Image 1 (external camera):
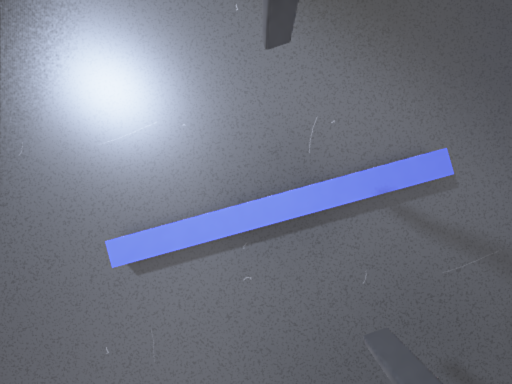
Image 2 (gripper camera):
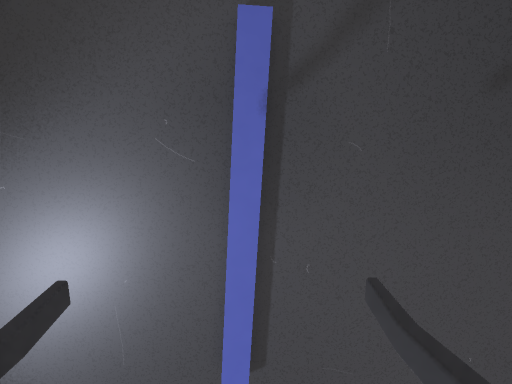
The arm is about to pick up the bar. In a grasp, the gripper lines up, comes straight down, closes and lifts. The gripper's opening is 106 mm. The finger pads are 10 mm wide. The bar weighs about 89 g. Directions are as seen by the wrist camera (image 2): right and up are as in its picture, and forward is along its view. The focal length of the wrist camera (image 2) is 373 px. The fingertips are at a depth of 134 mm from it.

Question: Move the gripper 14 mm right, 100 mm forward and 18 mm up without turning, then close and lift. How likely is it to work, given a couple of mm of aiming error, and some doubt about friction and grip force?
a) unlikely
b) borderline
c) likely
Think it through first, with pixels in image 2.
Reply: Open fingertips: (171, 220) and (340, 219)
Their height above the table: 25 mm
Way in: clear.
Between the pads: nothing. They close 6 mm short of it.
Answer: a

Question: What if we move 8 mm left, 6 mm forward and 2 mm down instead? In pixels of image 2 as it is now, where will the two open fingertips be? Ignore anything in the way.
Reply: (55, 294) and (339, 291)

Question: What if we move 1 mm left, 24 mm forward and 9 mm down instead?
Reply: (94, 300) and (345, 297)

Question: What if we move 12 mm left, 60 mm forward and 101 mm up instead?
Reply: (104, 64) and (309, 65)

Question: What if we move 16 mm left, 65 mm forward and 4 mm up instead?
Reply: (100, 252) and (300, 250)
